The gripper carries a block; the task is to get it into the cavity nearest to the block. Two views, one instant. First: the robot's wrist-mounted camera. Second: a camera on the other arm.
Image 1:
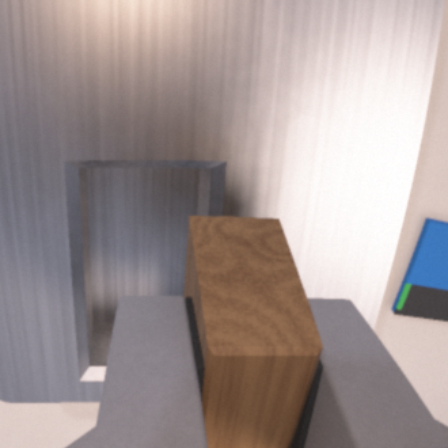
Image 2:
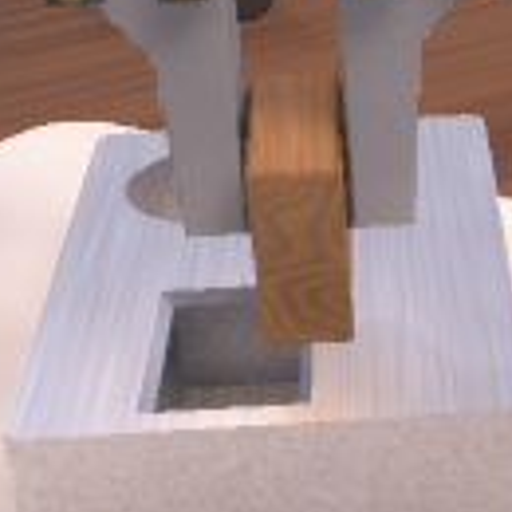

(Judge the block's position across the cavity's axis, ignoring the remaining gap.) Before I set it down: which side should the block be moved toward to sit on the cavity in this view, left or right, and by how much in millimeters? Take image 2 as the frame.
Left, 12.5 millimeters
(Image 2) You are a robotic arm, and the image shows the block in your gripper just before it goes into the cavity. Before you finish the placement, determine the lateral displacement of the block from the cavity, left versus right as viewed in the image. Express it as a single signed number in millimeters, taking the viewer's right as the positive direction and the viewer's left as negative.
+12.5 mm
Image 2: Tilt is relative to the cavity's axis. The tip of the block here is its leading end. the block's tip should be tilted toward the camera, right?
yes
